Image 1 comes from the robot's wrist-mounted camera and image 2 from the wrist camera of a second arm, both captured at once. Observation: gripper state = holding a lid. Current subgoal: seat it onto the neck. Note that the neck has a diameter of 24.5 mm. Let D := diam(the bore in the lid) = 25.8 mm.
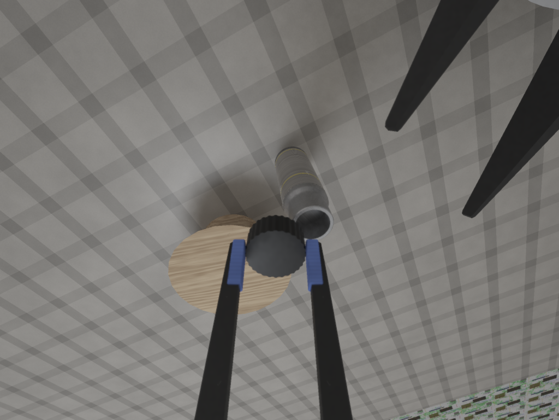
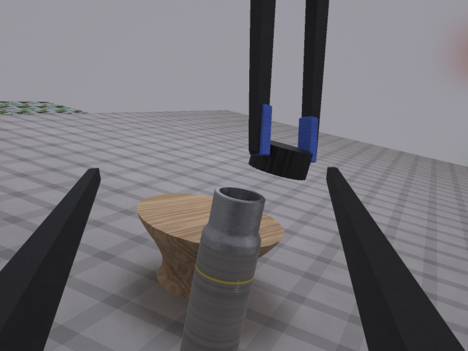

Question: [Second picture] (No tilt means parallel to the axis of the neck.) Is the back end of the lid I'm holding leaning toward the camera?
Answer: No.
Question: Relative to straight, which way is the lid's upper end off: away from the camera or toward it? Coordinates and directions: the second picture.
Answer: Its upper end is off away from the camera.
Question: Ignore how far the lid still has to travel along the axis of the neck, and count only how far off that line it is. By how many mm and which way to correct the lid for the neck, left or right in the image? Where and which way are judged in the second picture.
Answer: 15 mm left
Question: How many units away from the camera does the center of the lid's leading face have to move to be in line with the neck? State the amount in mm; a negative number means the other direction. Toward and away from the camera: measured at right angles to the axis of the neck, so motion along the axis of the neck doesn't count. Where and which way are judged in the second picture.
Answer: -16
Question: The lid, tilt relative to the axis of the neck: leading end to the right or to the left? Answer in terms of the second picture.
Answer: left
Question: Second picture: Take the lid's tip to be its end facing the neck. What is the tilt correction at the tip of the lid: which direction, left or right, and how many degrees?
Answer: Right, 4°
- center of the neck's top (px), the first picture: (312, 224)
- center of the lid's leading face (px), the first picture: (275, 238)
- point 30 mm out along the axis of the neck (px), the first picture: (325, 261)
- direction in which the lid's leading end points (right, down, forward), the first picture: [0.00, -0.52, 0.86]
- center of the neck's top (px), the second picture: (240, 193)
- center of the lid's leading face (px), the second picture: (276, 171)
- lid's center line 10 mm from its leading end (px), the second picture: (282, 151)
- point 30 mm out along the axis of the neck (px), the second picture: (252, 131)
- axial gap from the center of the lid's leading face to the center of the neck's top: 11 mm
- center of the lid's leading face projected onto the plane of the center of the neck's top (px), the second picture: (272, 192)
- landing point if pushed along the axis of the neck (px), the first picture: (274, 226)
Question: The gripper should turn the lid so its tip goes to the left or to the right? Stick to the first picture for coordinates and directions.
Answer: So the tip goes to the left.
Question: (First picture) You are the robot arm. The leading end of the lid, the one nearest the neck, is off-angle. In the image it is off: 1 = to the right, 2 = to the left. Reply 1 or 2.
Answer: 1
